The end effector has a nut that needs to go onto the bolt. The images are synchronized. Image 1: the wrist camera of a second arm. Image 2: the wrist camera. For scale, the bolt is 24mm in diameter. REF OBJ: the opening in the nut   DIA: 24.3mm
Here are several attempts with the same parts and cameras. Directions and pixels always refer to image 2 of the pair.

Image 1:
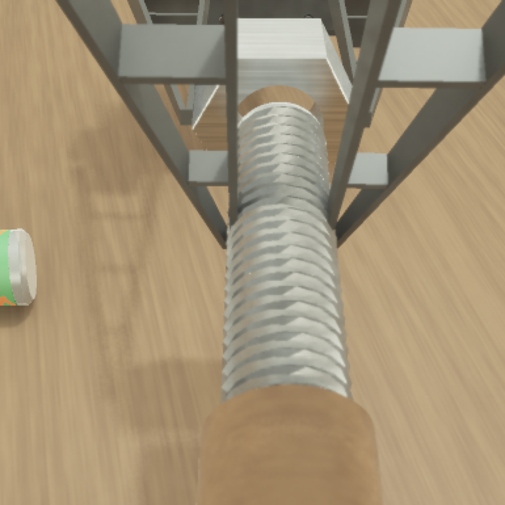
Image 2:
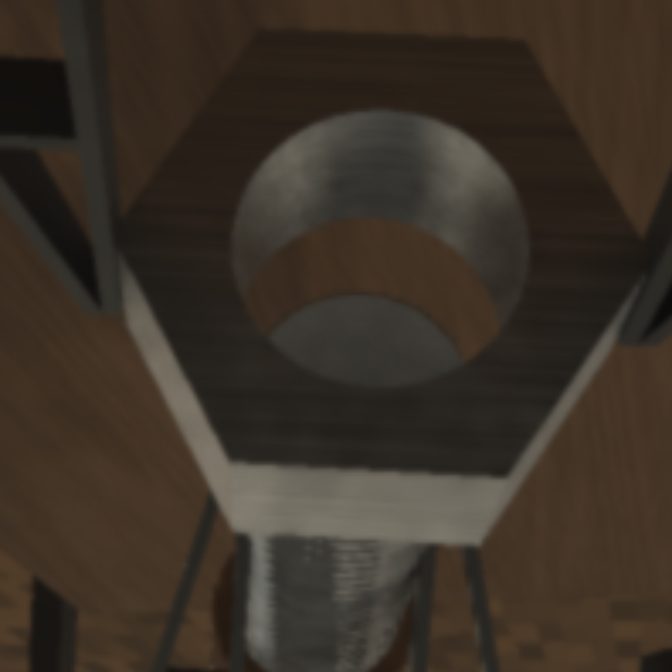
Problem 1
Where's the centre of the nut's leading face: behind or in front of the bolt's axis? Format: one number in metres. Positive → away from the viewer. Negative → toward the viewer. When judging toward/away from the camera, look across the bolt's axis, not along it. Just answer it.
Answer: 0.002
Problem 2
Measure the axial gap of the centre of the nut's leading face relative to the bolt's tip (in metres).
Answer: 0.010 m

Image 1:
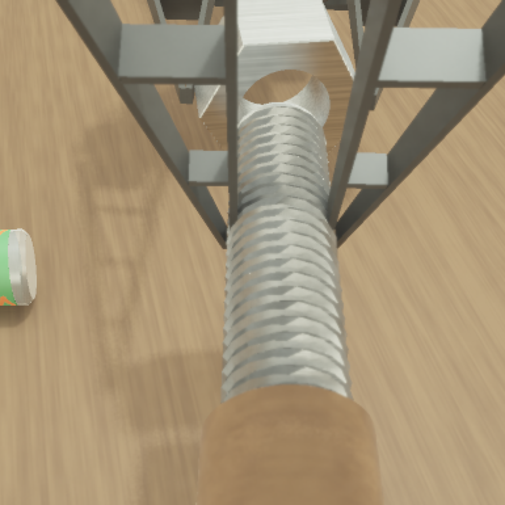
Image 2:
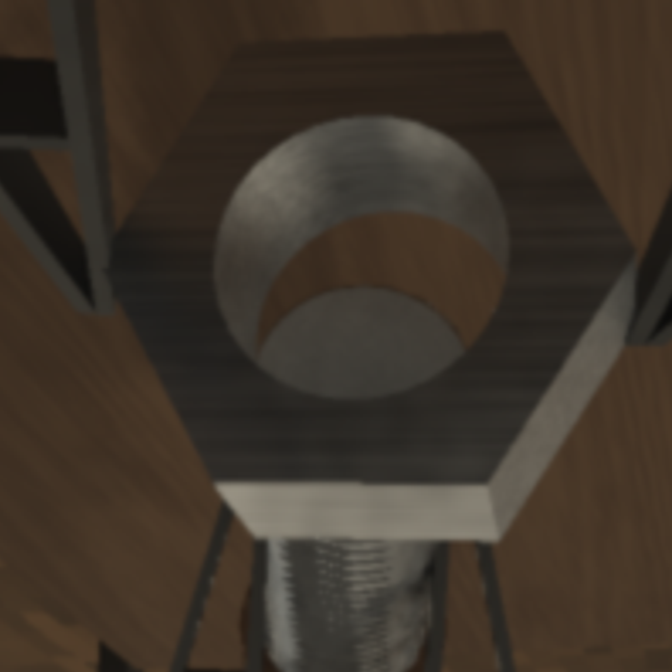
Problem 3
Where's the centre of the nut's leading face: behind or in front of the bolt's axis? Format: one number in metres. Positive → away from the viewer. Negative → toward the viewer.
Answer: 0.000
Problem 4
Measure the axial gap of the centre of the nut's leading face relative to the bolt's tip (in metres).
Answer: 0.014 m

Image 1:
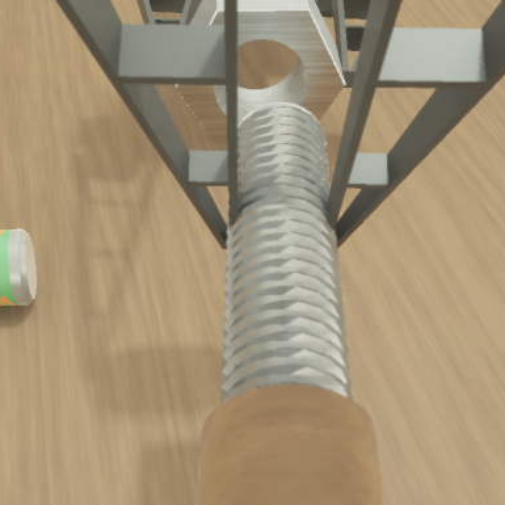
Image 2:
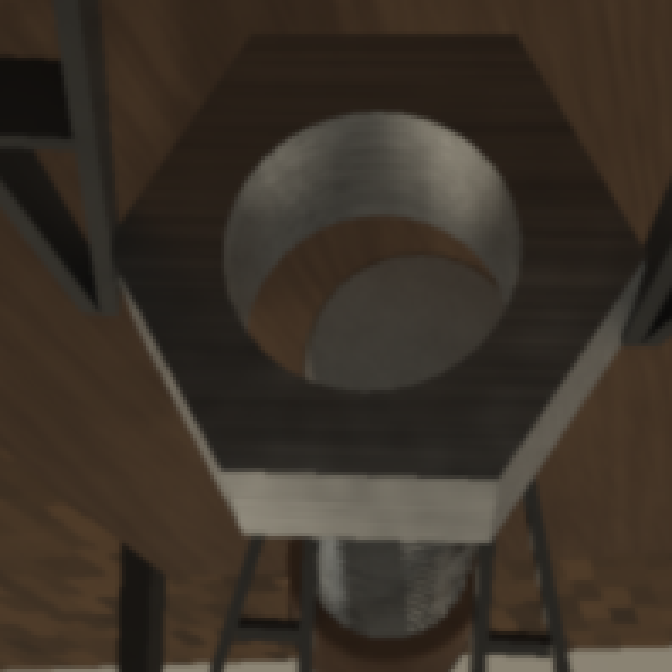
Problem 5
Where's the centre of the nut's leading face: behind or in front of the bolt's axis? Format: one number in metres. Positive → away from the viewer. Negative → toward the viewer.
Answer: -0.005
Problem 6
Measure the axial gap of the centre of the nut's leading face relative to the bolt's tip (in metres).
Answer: 0.018 m

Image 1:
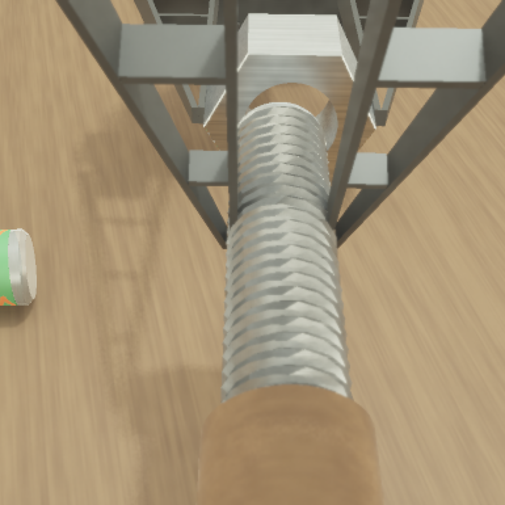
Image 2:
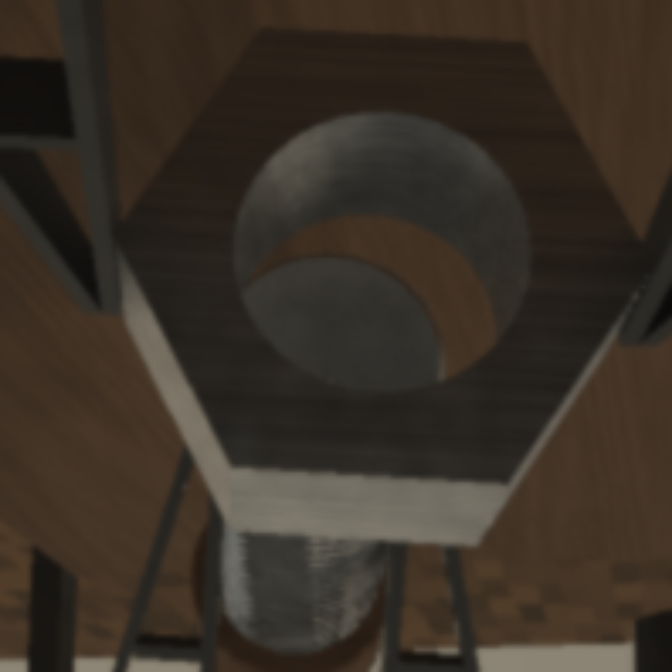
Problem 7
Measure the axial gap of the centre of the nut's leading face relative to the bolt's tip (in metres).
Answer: 0.007 m
